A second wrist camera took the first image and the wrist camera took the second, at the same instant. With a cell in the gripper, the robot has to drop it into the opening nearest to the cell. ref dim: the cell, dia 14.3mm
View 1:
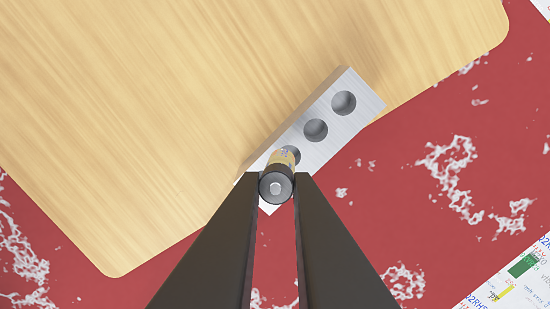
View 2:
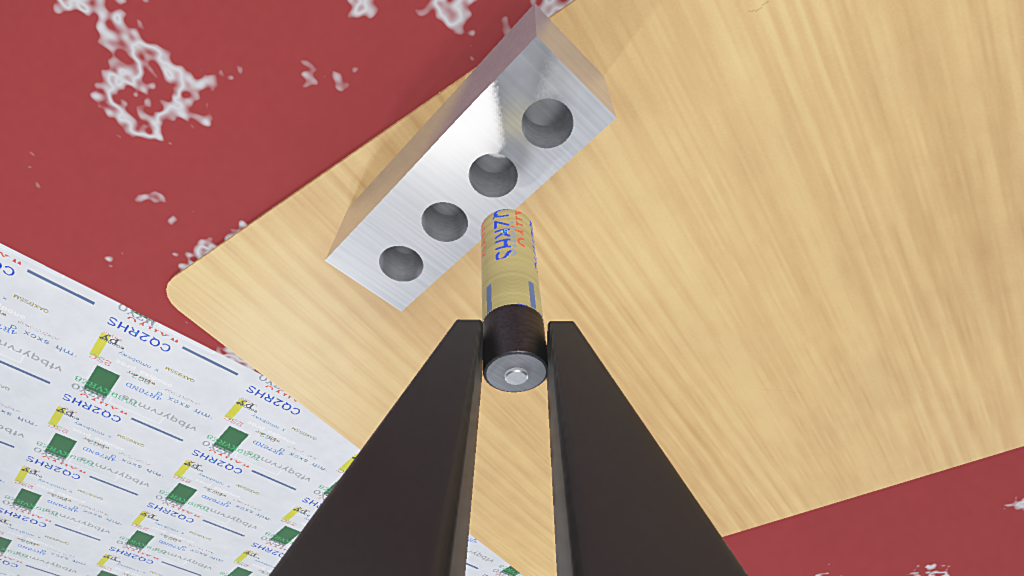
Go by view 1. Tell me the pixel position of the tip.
(282, 161)

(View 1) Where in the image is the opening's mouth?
(289, 156)

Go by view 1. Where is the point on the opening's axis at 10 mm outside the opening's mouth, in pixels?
(289, 161)

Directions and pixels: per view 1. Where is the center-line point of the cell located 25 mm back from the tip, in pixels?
(279, 172)

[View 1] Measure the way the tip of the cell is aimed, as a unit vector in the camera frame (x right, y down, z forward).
[0.07, -0.19, 0.98]

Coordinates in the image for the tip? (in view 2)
(506, 229)

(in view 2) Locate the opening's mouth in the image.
(493, 176)

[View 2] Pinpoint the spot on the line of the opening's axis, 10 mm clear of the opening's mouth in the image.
(491, 192)

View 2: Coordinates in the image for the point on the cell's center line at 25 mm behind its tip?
(510, 292)

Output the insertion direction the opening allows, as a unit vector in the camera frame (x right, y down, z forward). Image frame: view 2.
[0.02, -0.62, 0.79]

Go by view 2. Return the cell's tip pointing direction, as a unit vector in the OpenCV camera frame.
[-0.05, -0.69, 0.72]

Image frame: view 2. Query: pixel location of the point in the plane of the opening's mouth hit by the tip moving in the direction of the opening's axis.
(508, 189)

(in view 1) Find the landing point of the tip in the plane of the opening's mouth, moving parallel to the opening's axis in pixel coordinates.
(281, 149)

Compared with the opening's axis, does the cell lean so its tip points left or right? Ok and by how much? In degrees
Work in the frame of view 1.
3° right

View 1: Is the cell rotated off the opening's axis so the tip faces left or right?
right

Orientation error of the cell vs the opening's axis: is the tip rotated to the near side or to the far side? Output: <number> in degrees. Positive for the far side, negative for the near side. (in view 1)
+6

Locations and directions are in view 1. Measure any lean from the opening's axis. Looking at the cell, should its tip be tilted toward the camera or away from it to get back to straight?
toward

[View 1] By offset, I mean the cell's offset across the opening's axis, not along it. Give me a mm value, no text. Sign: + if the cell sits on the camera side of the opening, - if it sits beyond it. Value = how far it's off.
4.7

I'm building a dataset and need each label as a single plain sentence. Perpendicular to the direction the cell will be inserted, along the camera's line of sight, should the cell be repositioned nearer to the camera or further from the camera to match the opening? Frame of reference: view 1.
It should be repositioned further from the camera.

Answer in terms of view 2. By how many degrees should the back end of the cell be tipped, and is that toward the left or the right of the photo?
4°, toward the left.

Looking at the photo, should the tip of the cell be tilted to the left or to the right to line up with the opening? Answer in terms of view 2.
To the right.
